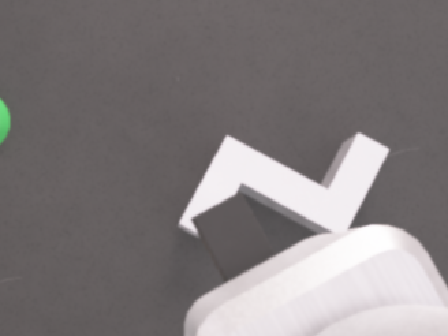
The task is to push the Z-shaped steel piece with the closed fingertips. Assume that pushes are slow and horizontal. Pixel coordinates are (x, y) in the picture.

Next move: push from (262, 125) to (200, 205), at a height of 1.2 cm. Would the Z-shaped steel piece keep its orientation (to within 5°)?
No
